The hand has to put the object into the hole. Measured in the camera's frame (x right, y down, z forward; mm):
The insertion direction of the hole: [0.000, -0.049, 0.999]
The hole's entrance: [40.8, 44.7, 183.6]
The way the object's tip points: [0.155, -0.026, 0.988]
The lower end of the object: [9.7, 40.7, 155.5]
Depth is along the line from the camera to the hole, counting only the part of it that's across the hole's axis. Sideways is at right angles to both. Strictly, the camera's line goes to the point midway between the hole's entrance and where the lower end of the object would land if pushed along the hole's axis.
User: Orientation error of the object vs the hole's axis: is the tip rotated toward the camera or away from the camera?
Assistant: Away
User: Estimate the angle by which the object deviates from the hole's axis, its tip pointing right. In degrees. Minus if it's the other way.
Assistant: 7
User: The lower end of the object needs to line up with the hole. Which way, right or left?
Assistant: Right
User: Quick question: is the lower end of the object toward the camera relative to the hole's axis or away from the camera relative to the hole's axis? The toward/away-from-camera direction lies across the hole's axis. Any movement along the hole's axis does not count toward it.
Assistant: Toward
